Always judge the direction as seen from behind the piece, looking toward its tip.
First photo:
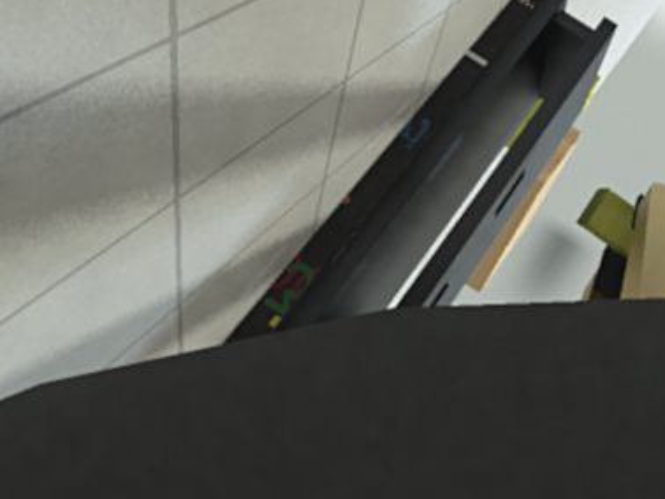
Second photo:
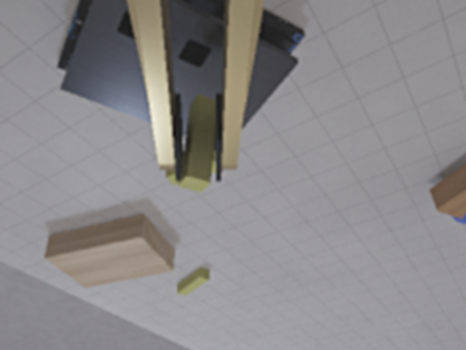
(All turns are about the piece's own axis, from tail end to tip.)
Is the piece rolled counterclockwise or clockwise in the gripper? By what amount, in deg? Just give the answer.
clockwise, 23°
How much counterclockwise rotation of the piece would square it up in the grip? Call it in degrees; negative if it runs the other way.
23
